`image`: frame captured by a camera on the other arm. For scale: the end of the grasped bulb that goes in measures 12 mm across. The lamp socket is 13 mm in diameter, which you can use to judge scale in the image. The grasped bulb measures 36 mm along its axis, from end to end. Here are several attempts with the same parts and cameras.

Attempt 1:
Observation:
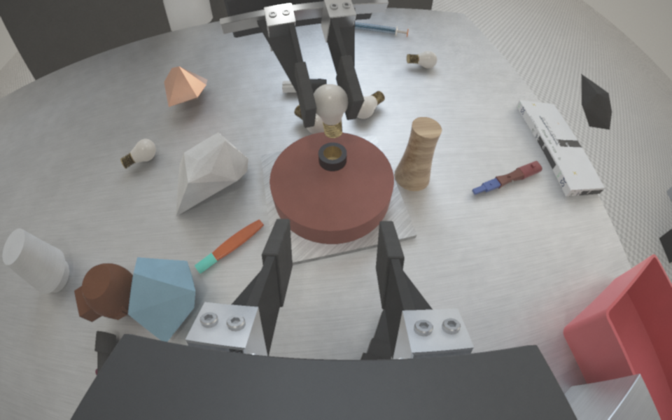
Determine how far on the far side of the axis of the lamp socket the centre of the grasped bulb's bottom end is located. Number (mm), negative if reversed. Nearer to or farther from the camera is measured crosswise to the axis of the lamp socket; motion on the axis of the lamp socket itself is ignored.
-2.9

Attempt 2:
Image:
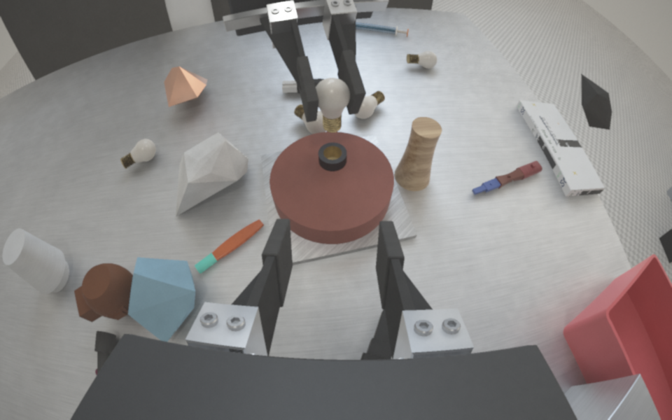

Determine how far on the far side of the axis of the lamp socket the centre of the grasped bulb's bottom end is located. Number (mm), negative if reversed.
0.0

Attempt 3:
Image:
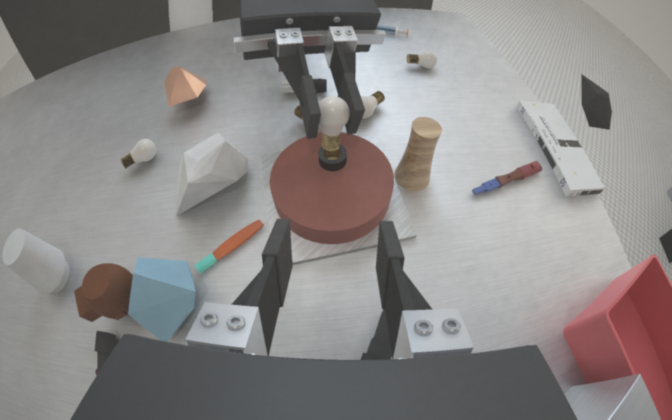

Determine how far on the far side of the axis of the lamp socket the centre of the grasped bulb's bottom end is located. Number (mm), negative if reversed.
-3.8

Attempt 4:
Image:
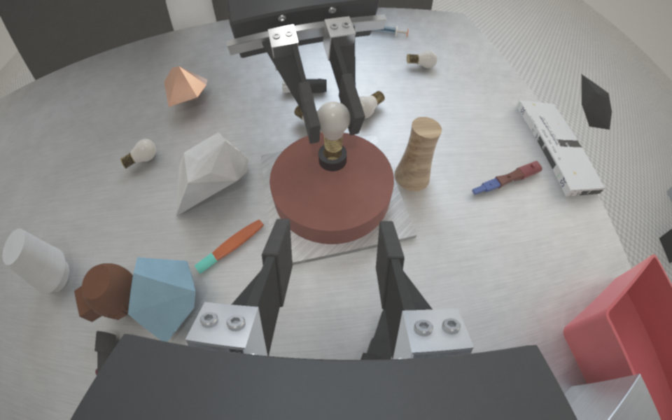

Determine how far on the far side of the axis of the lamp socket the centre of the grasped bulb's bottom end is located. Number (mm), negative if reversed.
-2.7
